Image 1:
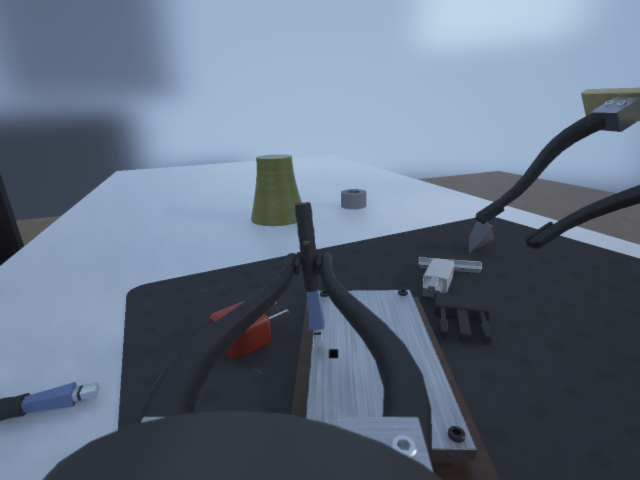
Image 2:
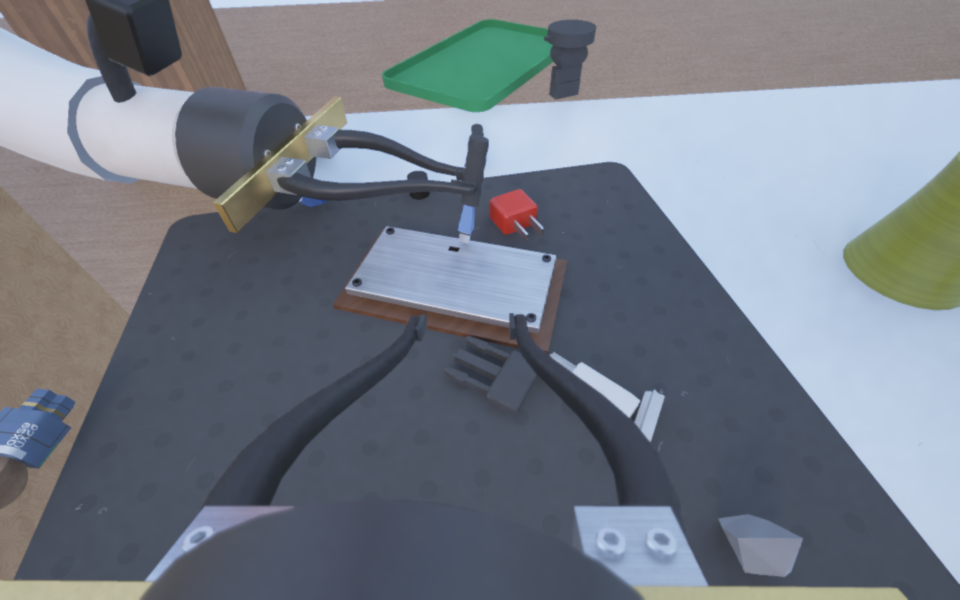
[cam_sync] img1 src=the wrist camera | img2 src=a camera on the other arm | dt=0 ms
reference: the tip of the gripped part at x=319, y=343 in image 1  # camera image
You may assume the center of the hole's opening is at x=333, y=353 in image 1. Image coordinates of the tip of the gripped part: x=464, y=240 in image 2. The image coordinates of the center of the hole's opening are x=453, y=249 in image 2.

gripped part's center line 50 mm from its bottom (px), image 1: x=307, y=248
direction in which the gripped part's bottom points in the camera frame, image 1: [0.11, 0.97, 0.20]
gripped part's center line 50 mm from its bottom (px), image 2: x=474, y=173
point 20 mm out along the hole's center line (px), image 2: x=451, y=225
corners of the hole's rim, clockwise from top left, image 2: x=450, y=246, x=459, y=247, x=457, y=251, x=448, y=250
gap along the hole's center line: 0.0024 m
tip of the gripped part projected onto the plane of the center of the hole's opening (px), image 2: x=464, y=243
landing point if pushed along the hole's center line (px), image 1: x=319, y=347
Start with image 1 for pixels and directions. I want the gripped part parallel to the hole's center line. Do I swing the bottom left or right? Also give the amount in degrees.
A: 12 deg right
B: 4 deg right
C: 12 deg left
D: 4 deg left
D
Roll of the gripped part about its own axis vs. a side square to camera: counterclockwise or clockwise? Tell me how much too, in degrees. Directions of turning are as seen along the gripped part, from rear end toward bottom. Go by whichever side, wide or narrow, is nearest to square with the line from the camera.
Unclear from this view: somewhere between 18 deg clockwise and 11 deg counterclockwise. I'd look again from closer, or from another side.
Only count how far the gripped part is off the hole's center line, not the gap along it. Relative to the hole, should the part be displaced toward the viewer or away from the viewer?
Toward the viewer
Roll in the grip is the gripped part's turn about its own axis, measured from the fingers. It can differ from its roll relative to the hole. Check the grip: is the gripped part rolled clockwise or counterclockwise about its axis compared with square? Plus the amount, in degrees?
0 deg
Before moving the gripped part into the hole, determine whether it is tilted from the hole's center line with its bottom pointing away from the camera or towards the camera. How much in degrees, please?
towards, 8 deg
